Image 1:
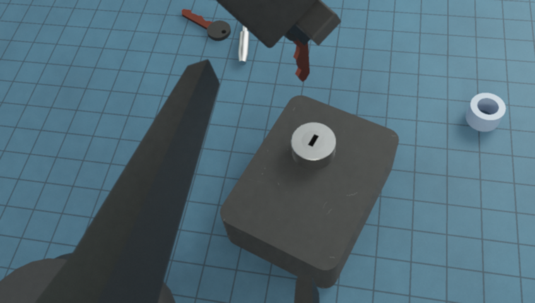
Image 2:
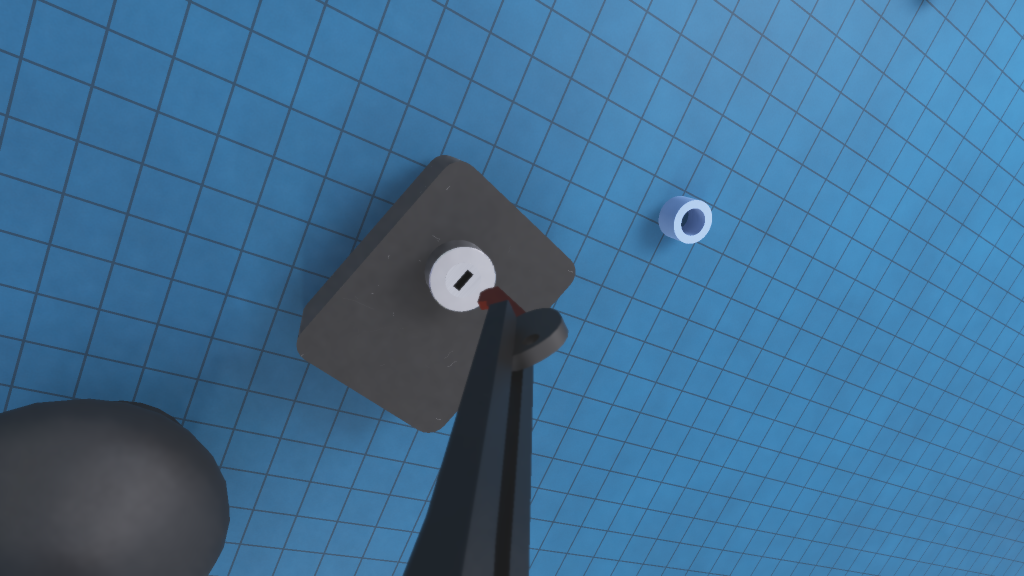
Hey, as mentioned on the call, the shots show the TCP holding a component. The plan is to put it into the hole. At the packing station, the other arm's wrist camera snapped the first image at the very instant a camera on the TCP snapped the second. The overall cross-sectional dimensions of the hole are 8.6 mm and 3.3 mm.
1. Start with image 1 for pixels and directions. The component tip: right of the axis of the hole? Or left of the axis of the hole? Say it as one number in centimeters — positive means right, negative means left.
-0.5
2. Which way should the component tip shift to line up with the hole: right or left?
Right
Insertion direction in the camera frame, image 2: [-0.29, -0.31, 0.91]
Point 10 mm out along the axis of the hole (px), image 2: (468, 288)
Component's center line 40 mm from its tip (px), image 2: (526, 338)
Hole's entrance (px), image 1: (313, 140)
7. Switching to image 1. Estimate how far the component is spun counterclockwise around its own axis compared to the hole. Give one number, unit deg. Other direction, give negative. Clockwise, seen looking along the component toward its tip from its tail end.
-21
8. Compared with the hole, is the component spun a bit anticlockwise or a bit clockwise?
clockwise
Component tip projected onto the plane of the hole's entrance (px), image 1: (304, 128)
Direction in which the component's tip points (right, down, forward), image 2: [-0.28, -0.24, 0.93]
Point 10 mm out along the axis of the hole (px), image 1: (313, 131)
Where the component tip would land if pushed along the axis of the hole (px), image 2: (455, 255)
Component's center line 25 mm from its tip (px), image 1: (300, 44)
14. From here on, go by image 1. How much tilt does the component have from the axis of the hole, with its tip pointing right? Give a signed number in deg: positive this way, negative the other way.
2
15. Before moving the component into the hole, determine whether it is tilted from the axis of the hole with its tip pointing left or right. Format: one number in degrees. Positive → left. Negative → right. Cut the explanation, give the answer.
-2
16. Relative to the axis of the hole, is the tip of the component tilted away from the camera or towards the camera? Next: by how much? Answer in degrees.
Towards, 4°
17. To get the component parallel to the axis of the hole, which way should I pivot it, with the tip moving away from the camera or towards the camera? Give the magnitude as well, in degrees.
Away, 4°
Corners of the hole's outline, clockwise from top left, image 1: (314, 133), (319, 136), (312, 147), (307, 144)
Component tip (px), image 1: (302, 79)
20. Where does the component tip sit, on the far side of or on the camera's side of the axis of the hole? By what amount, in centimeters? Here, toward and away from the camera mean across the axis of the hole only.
Far side, 0.9 cm
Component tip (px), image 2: (485, 294)
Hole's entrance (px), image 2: (463, 280)
